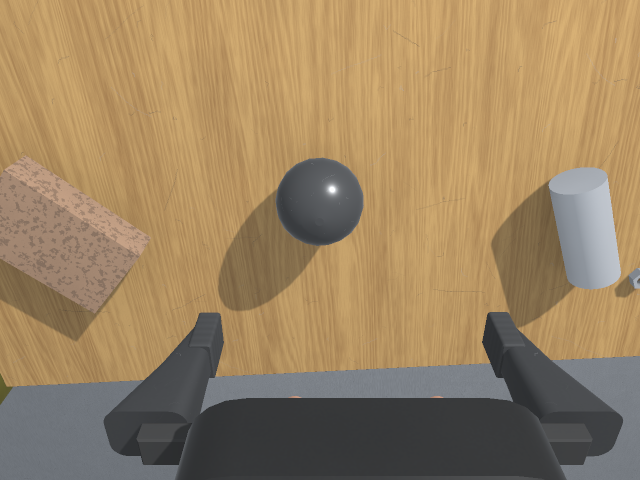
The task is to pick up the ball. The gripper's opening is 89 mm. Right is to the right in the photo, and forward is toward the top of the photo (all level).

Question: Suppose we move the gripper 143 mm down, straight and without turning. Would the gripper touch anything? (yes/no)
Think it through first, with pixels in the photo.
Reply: Path of the gripper's tip: (353, 327) to (340, 172)
Height above the table: 170 mm to 27 mm
Nothing is in the way.
Answer: no

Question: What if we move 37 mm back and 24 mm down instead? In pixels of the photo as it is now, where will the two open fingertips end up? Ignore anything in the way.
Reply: (240, 361) and (454, 361)

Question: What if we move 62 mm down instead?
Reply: (246, 240) and (446, 239)
